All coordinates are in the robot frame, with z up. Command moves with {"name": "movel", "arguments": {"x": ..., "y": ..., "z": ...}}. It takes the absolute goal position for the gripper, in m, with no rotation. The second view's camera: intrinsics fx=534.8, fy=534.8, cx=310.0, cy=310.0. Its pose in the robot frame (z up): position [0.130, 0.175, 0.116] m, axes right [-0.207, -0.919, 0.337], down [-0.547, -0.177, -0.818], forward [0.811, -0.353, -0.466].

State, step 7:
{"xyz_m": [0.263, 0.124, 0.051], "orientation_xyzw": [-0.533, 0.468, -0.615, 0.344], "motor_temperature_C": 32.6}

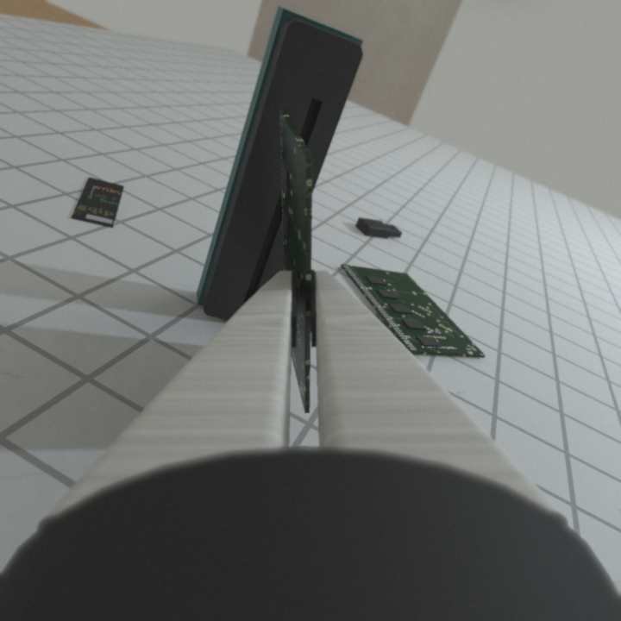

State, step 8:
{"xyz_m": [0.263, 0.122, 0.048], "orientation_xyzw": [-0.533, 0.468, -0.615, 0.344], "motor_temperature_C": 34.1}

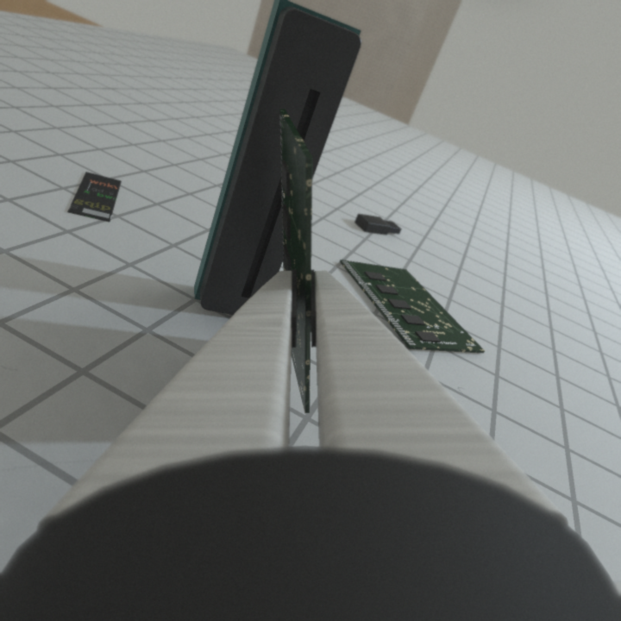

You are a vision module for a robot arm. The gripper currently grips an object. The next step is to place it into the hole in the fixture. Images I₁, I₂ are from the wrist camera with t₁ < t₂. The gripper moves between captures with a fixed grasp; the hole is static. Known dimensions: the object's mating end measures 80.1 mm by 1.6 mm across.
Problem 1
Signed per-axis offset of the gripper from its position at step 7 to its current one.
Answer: [0.000, -0.002, -0.003]
